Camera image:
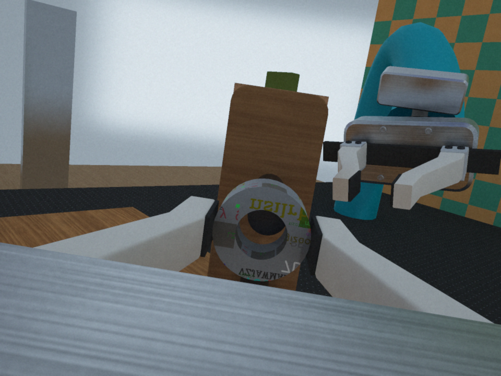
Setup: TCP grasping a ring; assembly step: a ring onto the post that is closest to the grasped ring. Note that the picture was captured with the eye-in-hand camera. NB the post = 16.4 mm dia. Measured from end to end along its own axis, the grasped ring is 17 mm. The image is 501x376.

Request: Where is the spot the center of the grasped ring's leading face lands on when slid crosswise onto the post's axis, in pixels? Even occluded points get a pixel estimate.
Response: x=267, y=217
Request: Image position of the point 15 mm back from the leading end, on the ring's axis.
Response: x=261, y=233
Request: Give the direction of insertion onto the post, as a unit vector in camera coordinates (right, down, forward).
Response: [0.06, -0.20, 0.98]
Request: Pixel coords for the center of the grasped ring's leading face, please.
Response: x=262, y=221
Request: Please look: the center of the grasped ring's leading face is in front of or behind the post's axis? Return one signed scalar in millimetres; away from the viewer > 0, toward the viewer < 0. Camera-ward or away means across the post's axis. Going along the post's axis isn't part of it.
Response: 2.0
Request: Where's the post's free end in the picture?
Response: x=267, y=216
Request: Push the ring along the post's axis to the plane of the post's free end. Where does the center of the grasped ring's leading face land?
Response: x=262, y=220
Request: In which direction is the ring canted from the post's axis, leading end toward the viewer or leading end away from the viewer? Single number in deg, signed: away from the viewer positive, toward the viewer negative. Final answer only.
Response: 0
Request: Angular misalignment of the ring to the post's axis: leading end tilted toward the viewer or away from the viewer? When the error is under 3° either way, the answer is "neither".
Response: neither
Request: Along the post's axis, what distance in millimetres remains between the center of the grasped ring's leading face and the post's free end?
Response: 2.0 mm
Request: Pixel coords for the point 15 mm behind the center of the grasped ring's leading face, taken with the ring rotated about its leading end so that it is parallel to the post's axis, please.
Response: x=261, y=233
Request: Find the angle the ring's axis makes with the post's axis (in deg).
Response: 0°
